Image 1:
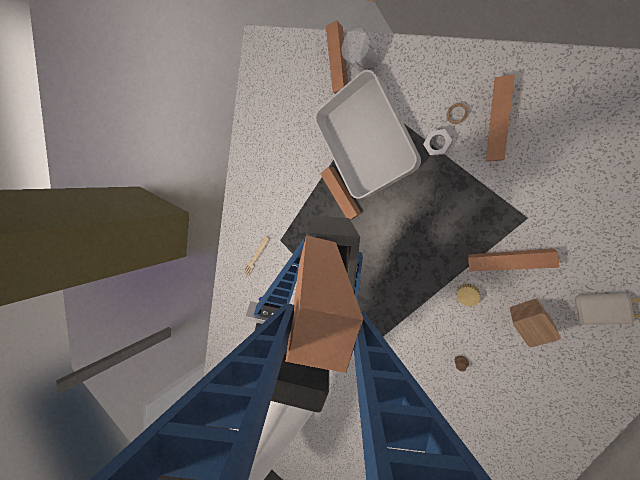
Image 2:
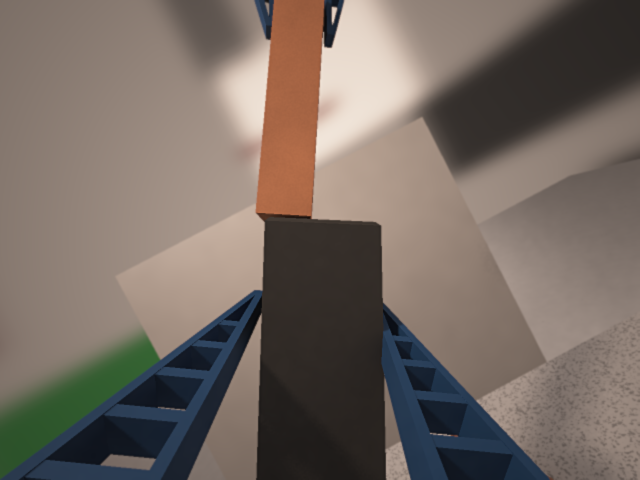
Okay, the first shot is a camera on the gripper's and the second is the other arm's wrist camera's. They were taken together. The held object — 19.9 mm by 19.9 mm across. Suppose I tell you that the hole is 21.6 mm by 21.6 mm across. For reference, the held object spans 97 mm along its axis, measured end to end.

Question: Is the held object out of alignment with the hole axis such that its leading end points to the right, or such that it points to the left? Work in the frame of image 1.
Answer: Left
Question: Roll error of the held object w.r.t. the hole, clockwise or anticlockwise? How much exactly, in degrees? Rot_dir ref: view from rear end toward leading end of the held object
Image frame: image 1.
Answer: 9° clockwise
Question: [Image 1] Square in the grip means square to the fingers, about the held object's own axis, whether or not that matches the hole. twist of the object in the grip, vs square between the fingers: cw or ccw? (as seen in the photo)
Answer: cw
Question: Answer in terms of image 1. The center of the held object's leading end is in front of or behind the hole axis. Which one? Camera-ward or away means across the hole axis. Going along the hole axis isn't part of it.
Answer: In front
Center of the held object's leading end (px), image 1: x=317, y=253
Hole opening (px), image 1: x=333, y=260
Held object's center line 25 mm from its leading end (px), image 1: x=318, y=265
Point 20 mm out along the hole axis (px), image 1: x=334, y=270
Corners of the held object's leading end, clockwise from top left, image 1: x=306, y=235, x=335, y=242, x=328, y=270, x=299, y=263
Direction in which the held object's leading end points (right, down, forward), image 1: [-0.03, -0.23, 0.97]
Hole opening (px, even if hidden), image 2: x=315, y=229
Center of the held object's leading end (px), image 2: x=285, y=220
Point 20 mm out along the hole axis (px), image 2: x=316, y=179
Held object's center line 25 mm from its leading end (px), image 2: x=290, y=160
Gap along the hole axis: 4.0 mm
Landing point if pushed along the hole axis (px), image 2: x=285, y=230
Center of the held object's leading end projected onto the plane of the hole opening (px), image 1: x=317, y=251
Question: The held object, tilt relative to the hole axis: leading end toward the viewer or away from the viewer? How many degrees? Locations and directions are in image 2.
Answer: 0°
